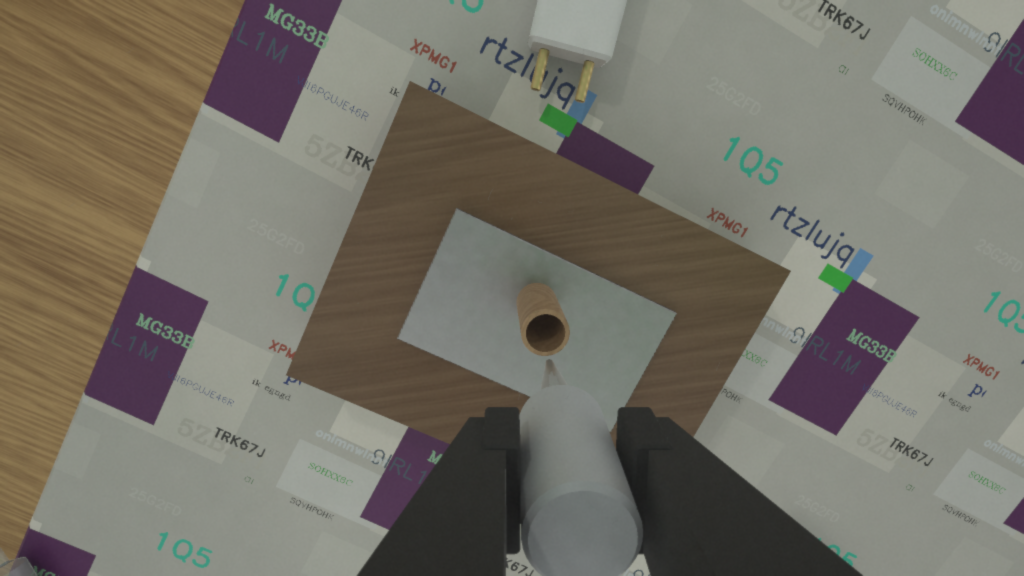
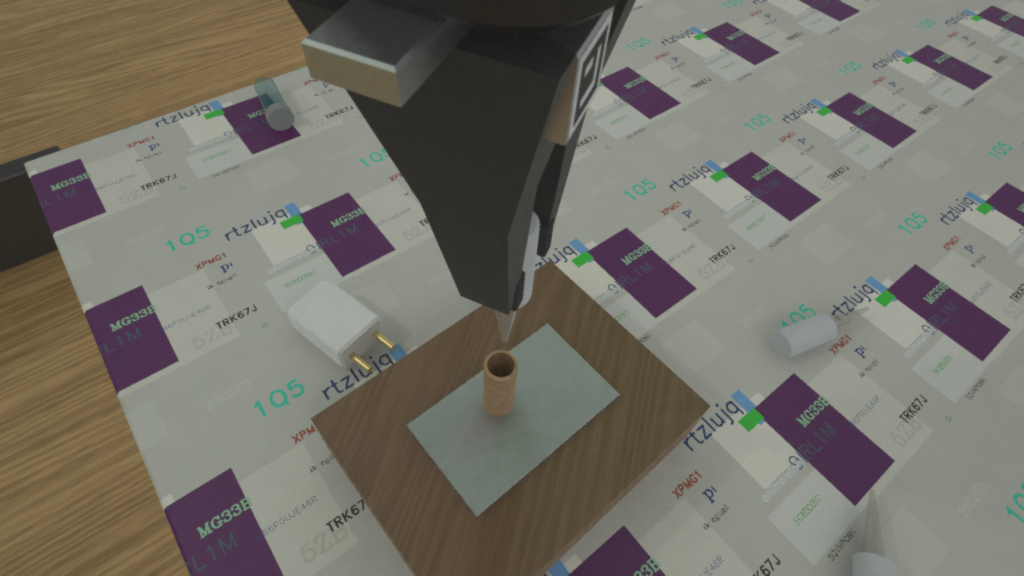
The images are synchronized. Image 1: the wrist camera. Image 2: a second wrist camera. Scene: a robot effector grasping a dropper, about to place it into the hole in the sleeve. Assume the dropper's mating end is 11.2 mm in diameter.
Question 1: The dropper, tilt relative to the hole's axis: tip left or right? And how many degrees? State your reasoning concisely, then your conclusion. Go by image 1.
Tip at [549, 363]
50 mm back along its center line: [567, 456]
If it were straight, that would be at [574, 456]
The difference has a component of 7.1 px left
At about 5.33 px/mm, that's 7.1 / 5.33 = 1.3 mm
Its rear end leans asin(1.3 / 50) = 1° that way, so its tip points right
Answer: Right, 1°
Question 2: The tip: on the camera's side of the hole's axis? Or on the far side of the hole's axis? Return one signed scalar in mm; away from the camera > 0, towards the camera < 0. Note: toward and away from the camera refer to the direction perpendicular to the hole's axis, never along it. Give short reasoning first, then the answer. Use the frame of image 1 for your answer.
Image 1: tip at [549, 363], hole at [545, 333]
Image 2: tip at [504, 340], hole at [501, 364]
Let g be the gap along the axis, d the offset away from image 1's camera, and s the offset to the right in image 1
s ≈ -1.3 mm
In image 1 it looks 8.1 mm out along the axis: 0.31 g + 0.95 d + 0.01 s = 8.1
In image 2 it looks 10.1 mm out along the axis: 0.47 g - 0.08 d + 0.88 s = 10.1
Solving: g = 24.0 mm, d = 0.7 mm
Answer: 0.7
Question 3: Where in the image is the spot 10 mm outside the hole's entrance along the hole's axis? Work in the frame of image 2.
[501, 353]
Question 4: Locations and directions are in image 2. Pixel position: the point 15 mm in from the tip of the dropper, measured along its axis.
[505, 321]
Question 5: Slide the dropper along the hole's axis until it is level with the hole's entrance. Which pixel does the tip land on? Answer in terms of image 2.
[502, 367]
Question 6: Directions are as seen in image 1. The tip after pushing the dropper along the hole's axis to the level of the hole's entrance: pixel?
[542, 336]
